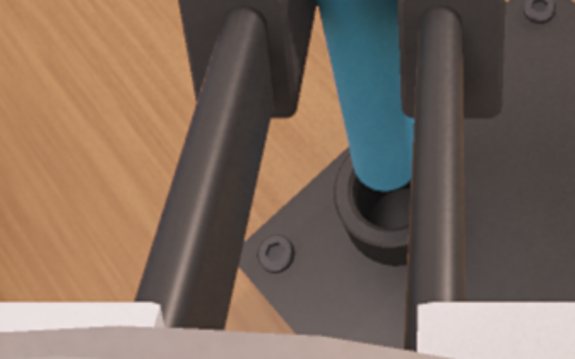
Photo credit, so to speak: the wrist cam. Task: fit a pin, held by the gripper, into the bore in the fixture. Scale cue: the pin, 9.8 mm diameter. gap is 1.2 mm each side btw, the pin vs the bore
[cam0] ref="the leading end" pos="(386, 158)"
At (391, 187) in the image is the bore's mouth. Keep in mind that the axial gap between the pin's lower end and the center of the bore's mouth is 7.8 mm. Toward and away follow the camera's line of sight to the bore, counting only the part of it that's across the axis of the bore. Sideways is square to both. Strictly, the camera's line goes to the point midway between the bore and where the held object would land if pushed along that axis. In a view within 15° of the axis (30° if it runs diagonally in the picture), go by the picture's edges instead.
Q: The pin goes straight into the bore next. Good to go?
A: Not yet. Tilt the pin's back end 4° left, pivoting on its leading end. Shift the pin 1 mm closer to the camera. Then push it straight in.
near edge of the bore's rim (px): (404, 224)
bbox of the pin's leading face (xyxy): [352, 126, 419, 190]
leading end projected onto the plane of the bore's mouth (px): (392, 176)
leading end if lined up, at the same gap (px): (385, 168)
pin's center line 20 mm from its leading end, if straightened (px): (366, 101)
